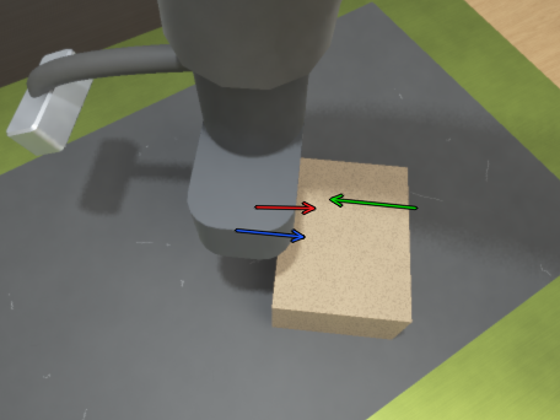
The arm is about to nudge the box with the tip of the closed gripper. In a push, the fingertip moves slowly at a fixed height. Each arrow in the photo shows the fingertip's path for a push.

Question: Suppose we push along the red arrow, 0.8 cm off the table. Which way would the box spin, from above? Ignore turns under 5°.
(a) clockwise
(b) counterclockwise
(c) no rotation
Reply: a
